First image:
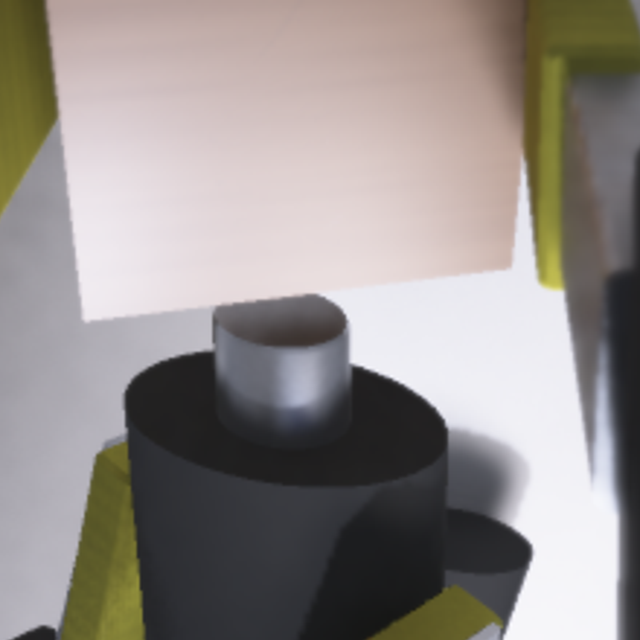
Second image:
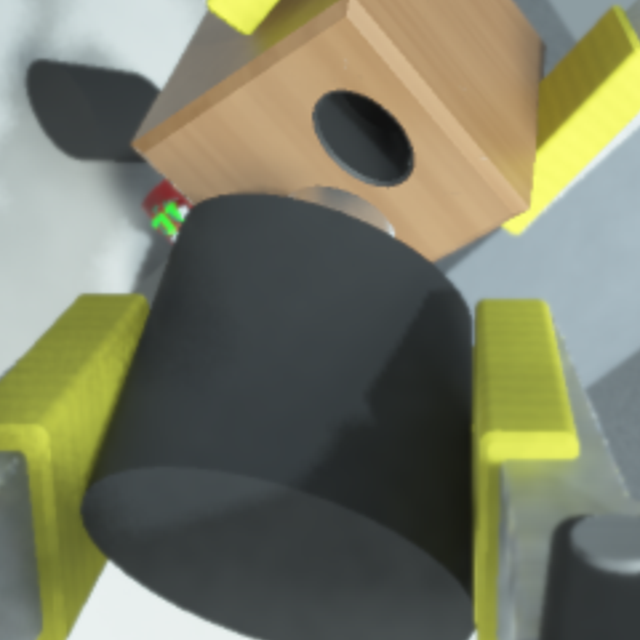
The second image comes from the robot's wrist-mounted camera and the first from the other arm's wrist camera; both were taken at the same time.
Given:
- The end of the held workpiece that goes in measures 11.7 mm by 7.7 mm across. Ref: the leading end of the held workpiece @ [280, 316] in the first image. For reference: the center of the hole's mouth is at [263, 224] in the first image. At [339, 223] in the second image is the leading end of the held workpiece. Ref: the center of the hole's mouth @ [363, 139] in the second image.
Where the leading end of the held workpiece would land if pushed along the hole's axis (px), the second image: [359, 156]
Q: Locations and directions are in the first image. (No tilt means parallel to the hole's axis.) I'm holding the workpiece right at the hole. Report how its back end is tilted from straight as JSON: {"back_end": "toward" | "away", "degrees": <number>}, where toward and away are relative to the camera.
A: {"back_end": "toward", "degrees": 6.9}
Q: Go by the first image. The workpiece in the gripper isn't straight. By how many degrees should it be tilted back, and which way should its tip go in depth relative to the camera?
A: 6.9°, tip toward the camera
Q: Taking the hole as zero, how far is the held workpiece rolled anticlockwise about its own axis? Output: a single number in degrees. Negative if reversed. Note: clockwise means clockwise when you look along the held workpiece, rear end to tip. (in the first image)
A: 24.4
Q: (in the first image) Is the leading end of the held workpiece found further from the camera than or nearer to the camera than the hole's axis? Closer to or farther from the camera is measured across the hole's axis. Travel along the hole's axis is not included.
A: Further
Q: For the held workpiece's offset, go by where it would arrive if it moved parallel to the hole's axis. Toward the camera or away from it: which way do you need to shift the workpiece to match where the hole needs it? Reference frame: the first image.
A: Toward
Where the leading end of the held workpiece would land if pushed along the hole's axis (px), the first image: [278, 207]
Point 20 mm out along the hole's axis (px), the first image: [268, 403]
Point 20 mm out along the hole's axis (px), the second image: [328, 257]
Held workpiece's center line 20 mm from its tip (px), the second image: [319, 349]
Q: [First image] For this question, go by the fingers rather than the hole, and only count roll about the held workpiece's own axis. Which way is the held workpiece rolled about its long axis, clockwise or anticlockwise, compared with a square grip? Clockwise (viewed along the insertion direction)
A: Clockwise
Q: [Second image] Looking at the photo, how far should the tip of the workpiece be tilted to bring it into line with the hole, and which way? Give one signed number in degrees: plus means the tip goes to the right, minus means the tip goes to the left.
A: 4.1°
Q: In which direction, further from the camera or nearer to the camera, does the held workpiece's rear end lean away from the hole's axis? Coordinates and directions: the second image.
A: Nearer
